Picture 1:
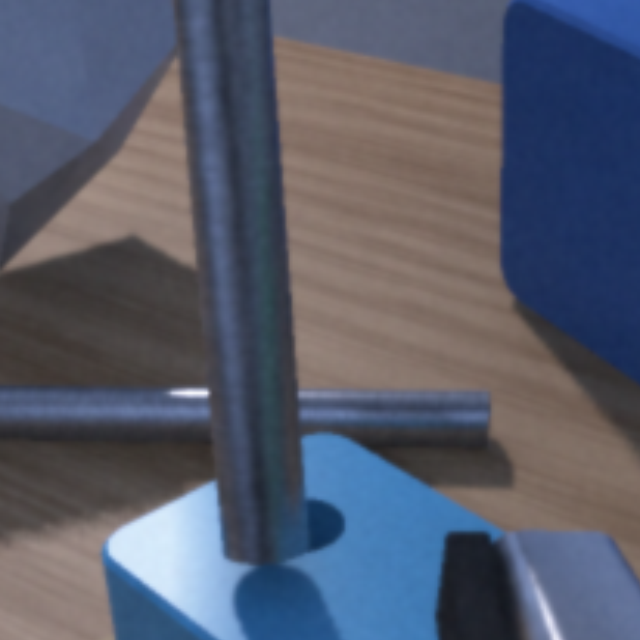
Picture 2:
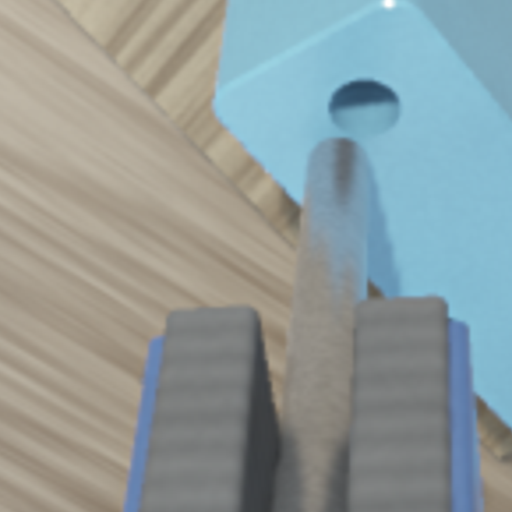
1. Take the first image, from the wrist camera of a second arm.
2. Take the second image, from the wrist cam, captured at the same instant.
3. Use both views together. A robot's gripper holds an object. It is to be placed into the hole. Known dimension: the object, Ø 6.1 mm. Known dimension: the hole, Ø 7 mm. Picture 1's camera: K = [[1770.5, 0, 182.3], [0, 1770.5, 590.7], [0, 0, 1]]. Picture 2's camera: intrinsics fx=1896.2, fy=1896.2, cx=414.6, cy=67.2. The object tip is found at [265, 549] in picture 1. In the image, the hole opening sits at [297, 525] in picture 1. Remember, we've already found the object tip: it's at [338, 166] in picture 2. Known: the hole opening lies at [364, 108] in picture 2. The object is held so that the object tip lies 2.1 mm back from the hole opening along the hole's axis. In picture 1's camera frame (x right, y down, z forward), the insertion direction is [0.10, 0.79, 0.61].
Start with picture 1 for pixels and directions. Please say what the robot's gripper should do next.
Tilt the object's tail end 17 degrees to the near side, pivoting on its tip. Move the object 2.4 mm right and 5.5 mm to the far side. Then slide it straight in.
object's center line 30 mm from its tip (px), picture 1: [230, 110]
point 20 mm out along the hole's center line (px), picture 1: [280, 281]
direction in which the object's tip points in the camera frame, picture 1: [0.09, 0.93, 0.35]
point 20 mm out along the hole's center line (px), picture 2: [360, 250]
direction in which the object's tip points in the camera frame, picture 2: [-0.01, -0.34, 0.94]
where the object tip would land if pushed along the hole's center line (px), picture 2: [338, 152]
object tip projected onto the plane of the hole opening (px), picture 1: [268, 573]
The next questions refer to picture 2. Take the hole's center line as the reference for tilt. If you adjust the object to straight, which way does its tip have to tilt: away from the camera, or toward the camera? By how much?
Toward the camera, 17 degrees
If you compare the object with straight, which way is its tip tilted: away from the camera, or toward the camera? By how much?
Away from the camera, 17 degrees
